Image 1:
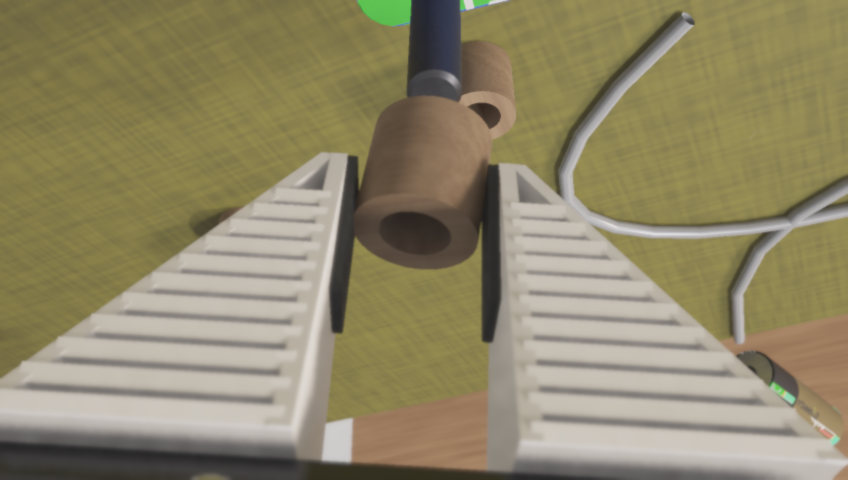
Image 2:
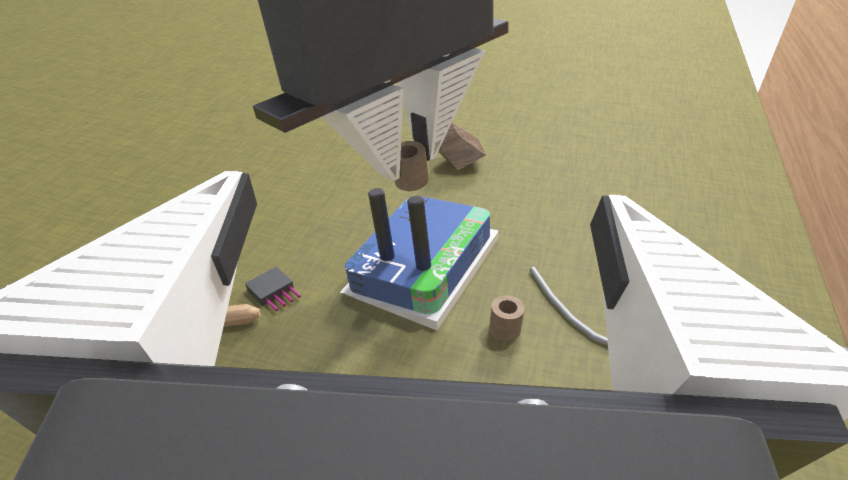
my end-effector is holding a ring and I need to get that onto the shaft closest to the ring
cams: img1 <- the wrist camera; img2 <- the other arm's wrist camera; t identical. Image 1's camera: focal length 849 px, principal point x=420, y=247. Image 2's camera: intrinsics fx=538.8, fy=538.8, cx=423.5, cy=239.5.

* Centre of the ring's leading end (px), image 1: x=433, y=136
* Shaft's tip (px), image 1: x=434, y=95
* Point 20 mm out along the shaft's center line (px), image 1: x=432, y=184
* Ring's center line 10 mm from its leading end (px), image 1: x=423, y=189
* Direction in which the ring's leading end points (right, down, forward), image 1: [0.15, -0.81, 0.56]
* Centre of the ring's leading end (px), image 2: x=411, y=180
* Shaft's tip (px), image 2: x=415, y=199
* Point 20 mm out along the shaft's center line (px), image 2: x=411, y=164
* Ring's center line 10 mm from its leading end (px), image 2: x=409, y=164
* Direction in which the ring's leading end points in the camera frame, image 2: [0.10, 0.69, 0.72]
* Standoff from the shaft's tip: 10.9 mm
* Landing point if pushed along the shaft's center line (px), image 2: x=414, y=198
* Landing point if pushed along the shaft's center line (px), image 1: x=434, y=90
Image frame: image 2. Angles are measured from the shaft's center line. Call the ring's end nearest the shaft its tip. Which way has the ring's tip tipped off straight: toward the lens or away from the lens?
Away from the lens, by 10.3°.
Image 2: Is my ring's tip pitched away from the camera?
Yes.
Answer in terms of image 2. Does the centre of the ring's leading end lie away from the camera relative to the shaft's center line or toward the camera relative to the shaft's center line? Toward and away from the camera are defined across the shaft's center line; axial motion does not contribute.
Away
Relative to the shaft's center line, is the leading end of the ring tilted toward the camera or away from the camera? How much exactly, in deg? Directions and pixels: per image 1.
7.1 deg toward
